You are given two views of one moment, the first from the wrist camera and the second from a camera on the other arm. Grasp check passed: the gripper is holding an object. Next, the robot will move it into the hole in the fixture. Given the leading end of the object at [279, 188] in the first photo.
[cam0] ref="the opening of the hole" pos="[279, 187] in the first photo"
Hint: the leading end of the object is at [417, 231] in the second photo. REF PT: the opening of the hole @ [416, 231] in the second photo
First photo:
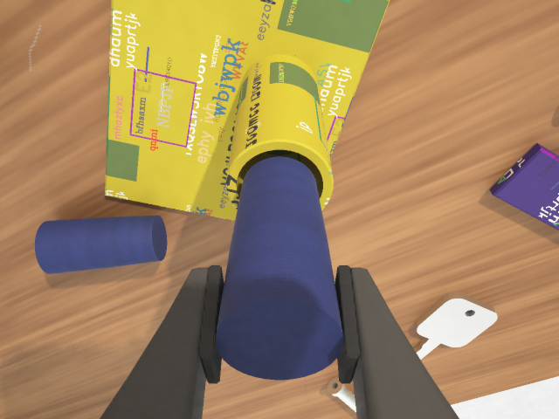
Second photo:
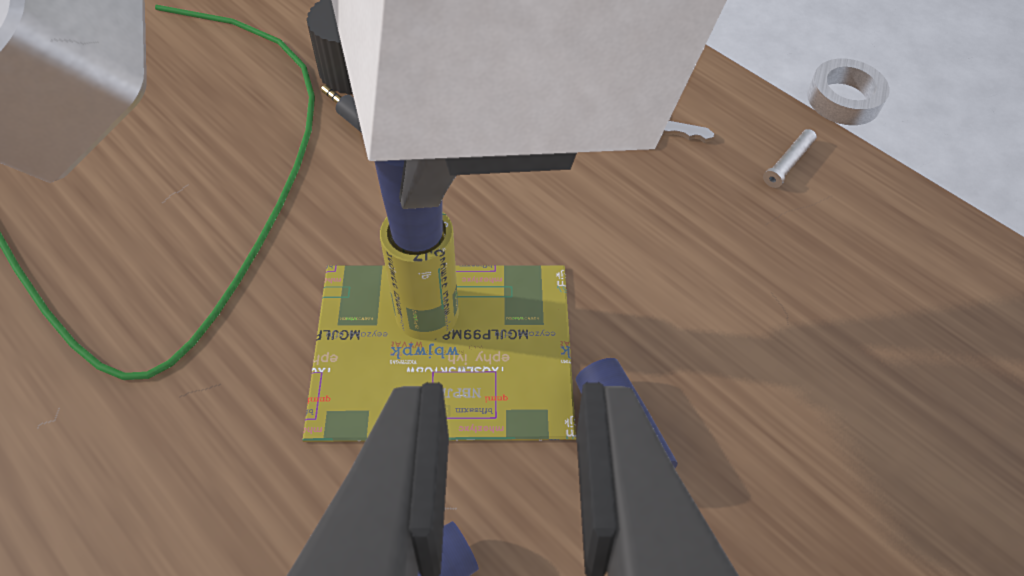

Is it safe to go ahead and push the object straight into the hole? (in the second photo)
Yes. It's lined up and straight, so slide it straight in.
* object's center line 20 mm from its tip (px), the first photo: [279, 255]
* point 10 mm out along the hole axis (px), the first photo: [279, 217]
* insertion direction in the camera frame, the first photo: [0.00, -0.61, 0.79]
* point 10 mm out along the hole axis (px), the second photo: [413, 210]
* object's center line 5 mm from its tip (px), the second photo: [415, 220]
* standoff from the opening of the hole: 0 mm
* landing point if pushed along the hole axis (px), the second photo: [417, 231]
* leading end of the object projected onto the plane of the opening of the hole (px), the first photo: [279, 188]
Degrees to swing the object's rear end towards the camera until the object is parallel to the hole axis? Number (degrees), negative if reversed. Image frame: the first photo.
0
